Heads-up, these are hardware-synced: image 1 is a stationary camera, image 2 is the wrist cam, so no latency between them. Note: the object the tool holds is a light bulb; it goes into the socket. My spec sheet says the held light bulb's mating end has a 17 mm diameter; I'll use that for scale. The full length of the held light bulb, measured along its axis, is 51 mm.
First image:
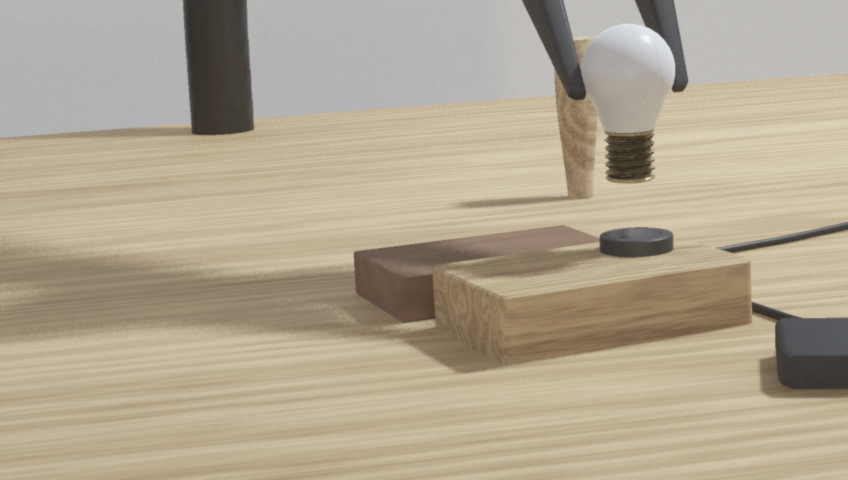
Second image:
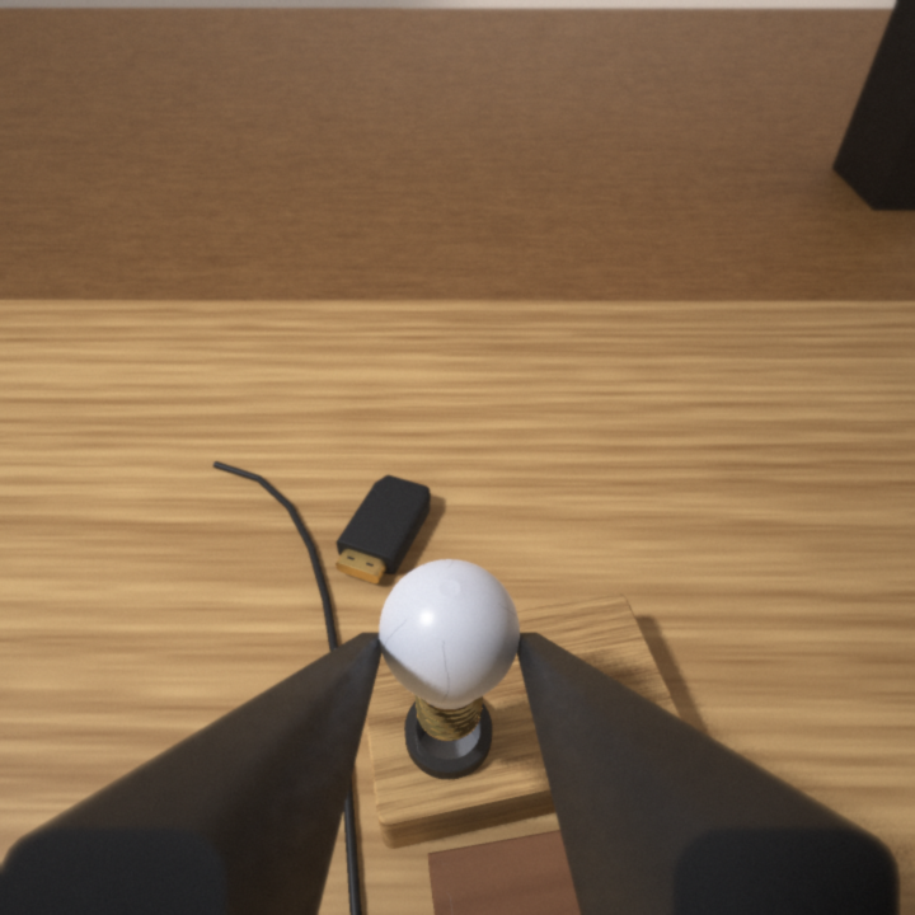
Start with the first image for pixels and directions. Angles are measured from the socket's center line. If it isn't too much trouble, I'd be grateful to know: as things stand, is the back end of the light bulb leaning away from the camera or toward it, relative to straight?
Toward

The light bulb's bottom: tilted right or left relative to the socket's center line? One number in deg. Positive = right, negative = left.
0

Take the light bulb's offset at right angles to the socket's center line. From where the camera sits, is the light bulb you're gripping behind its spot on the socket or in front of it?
Behind
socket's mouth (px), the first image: (636, 233)
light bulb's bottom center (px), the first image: (630, 179)
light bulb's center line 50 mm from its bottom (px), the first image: (626, 28)
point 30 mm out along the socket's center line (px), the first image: (633, 144)
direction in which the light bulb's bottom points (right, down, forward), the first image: [0.05, 0.97, 0.23]
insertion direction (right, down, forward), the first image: [0.06, 0.98, 0.19]
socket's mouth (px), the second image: (448, 726)
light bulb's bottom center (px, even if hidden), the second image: (449, 710)
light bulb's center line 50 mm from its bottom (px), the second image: (449, 591)
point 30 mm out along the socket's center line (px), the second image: (448, 673)
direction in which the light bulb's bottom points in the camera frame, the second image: [0.00, 0.74, 0.68]
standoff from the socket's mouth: 18.0 mm
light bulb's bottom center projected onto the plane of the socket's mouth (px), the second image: (449, 740)
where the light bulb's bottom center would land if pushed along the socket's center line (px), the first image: (632, 232)

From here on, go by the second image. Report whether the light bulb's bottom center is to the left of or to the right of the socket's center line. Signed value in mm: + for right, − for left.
0.2
